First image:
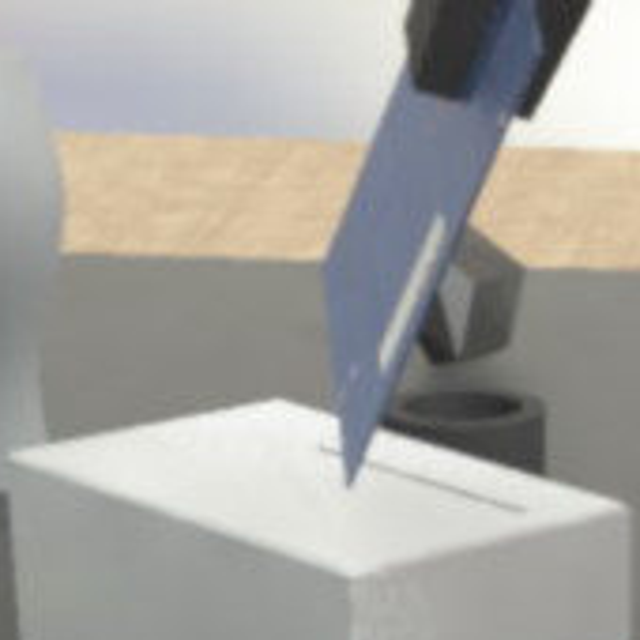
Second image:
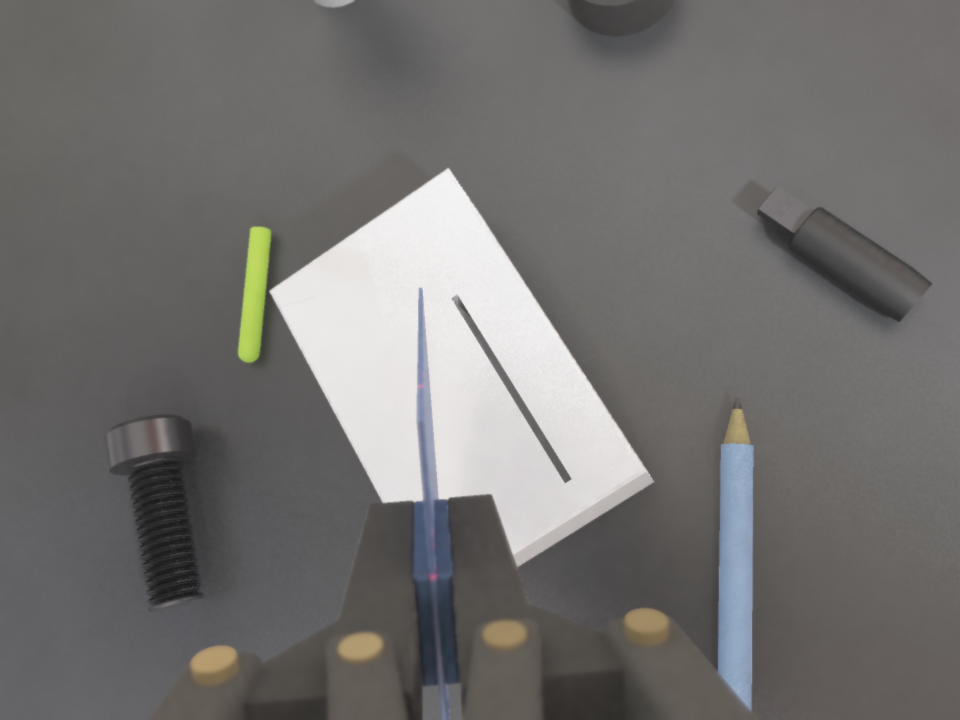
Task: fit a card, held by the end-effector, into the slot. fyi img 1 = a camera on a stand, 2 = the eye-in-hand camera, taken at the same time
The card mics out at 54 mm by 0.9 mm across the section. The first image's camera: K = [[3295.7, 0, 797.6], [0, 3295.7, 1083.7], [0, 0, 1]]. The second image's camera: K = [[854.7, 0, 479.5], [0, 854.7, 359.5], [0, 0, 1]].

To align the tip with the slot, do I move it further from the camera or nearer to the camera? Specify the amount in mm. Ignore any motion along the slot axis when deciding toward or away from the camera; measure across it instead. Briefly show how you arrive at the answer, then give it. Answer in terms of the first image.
The first image: tip at (335, 375), slot at (416, 478)
The second image: tip at (429, 405), slot at (509, 385)
Let g be the gap along the axis, d the offset away from the first image's camera, and s the offset to the right in the first image
s ≈ -12.9 mm
In the first image it looks 16.6 mm out along the axis: 0.97 g + 0.26 d = 16.6
In the second image it looks 14.7 mm across the axis (down is positive): -0.84 d - 0.54 s = 14.7
Solving: g = 19.6 mm, d = -9.2 mm
Answer: Further, 9.2 mm
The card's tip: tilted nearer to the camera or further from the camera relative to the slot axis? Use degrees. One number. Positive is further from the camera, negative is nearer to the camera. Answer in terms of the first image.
26
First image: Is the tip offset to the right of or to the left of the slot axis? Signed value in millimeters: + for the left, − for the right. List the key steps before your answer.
Tip at (335, 375), slot at (416, 478)
Gap along the axis ≈ 19.7 mm
Pushed straight in, it lands at (339, 494)
Its miss has a component of 77.8 px to the left
Scale that way ≈ 6.02 px/mm
Offset = 77.8 / 6.02 = 12.9 mm
Answer: 12.9
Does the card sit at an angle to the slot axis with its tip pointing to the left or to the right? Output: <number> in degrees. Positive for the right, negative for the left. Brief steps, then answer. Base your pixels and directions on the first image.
Tip at (335, 375)
50 mm back along its center line: (437, 132)
If it were straight, that would be at (323, 58)
The difference has a component of 111.1 px to the right
At about 6.51 px/mm, that's 111.1 / 6.51 = 17.1 mm
Its rear end leans asin(17.1 / 50) = 20° that way, so its tip points to the left
Answer: -20
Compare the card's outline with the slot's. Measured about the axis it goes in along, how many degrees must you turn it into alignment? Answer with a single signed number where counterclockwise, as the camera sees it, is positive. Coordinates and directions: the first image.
+30 degrees
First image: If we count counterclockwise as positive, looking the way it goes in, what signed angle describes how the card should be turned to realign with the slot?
30°
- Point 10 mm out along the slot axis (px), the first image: (415, 420)
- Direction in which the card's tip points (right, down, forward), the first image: [-0.41, 0.59, 0.69]
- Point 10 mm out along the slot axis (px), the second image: (499, 377)
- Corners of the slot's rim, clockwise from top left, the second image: (451, 299), (458, 295), (571, 477), (564, 482)
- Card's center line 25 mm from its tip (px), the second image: (430, 445)
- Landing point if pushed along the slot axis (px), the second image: (453, 417)
